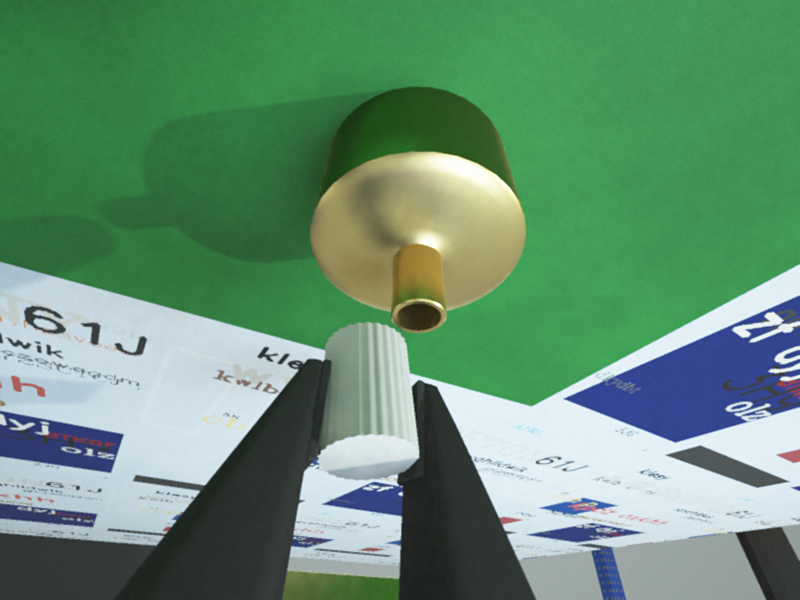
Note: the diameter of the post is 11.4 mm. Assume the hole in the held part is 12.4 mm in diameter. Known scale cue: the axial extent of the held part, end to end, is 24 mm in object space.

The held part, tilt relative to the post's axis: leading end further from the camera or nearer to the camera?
further
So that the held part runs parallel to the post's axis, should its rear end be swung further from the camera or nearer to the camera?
further
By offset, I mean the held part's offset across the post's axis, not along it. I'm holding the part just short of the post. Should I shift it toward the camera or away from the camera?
I should shift it toward the camera.
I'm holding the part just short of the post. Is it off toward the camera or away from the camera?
It's off away from the camera.
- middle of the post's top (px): (418, 317)
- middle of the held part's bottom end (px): (366, 349)
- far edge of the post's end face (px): (416, 333)
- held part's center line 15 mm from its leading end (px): (367, 411)
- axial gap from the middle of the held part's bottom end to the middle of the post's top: 3 mm
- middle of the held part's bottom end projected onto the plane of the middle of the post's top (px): (367, 338)
